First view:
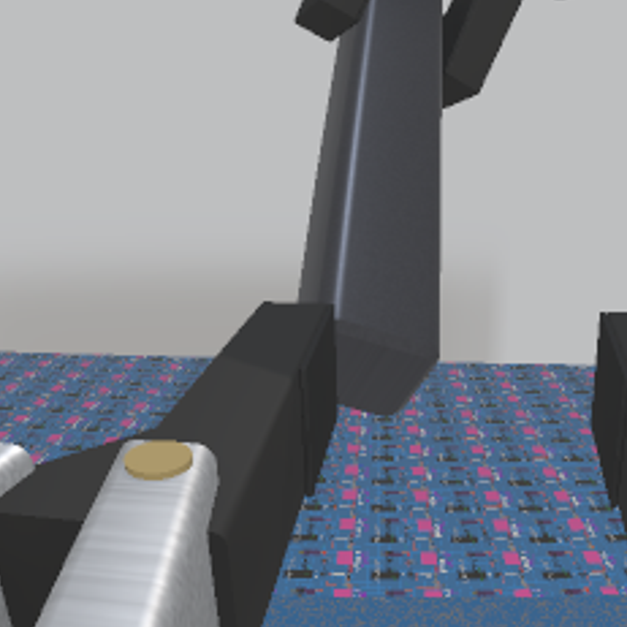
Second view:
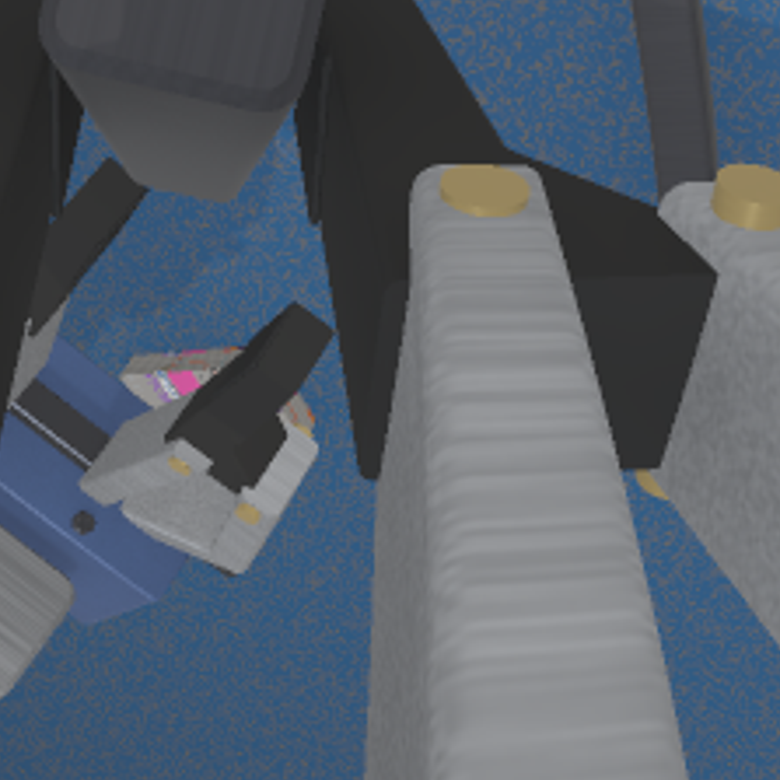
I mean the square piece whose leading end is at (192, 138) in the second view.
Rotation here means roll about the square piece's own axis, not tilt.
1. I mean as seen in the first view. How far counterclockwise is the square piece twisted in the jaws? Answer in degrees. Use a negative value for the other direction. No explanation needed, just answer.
11.5
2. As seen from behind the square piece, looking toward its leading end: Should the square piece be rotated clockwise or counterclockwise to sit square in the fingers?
counterclockwise
